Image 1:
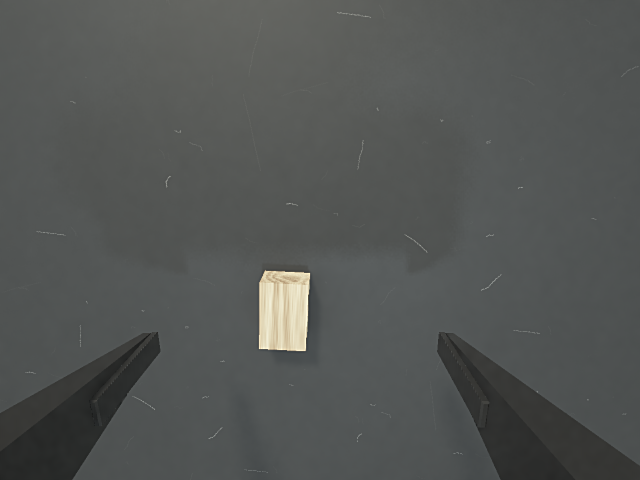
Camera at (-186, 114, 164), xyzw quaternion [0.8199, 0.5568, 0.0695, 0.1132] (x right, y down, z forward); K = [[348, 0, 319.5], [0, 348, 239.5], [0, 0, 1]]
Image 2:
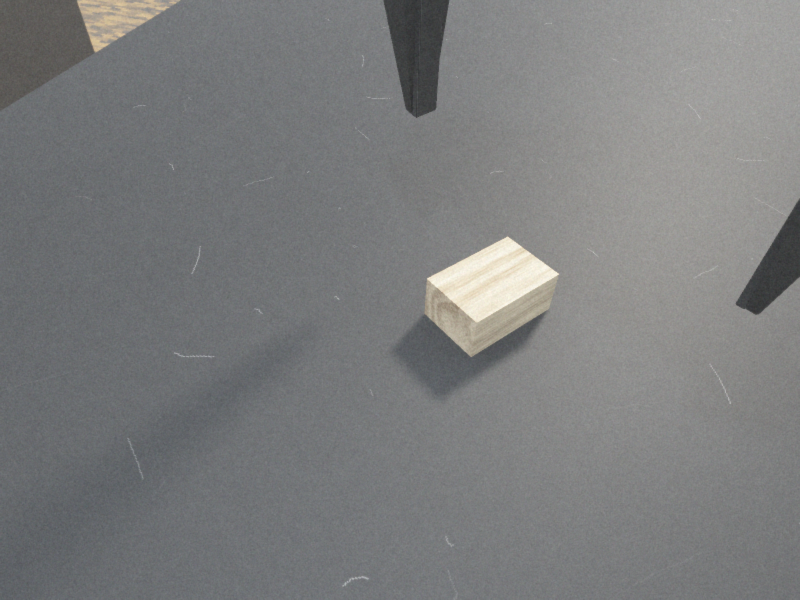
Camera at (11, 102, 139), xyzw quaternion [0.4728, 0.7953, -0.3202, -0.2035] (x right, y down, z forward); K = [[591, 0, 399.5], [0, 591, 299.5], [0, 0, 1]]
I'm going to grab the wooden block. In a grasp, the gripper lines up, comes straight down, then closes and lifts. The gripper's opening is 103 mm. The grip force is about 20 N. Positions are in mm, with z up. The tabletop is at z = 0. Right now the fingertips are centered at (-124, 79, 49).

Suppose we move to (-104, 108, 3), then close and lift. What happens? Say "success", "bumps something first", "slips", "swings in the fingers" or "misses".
bumps something first
